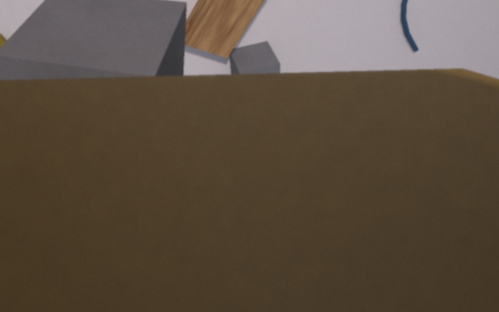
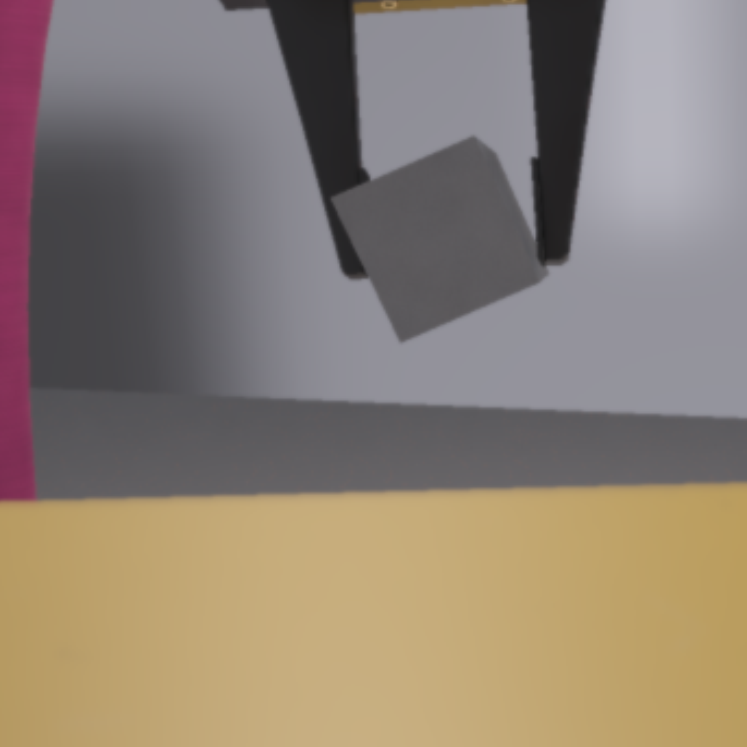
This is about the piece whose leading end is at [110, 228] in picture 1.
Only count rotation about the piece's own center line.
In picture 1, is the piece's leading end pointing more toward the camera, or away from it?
Away

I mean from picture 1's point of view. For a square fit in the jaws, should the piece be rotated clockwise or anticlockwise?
Anticlockwise

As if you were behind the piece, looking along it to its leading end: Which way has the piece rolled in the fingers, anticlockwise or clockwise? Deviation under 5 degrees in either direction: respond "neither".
Clockwise

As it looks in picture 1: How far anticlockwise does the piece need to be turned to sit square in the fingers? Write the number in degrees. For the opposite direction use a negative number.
19

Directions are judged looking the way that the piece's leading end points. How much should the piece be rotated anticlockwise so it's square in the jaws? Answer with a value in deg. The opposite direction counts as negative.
19
